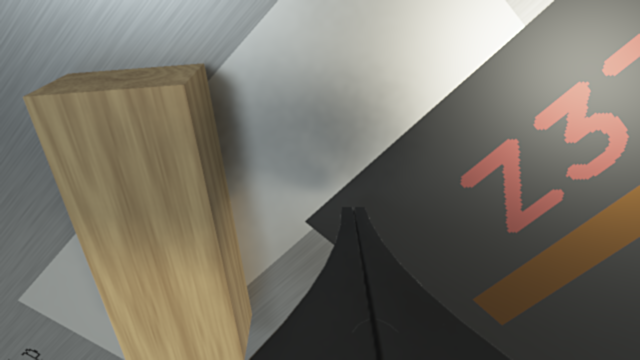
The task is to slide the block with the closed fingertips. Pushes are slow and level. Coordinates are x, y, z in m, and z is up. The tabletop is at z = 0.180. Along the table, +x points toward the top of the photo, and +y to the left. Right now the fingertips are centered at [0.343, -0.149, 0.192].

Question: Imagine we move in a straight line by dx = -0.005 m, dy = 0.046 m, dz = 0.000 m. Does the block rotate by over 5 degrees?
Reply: No

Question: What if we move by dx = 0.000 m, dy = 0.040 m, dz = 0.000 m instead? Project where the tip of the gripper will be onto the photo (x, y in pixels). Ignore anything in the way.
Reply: [196, 215]

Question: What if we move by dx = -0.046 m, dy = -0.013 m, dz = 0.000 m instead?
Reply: [389, 342]
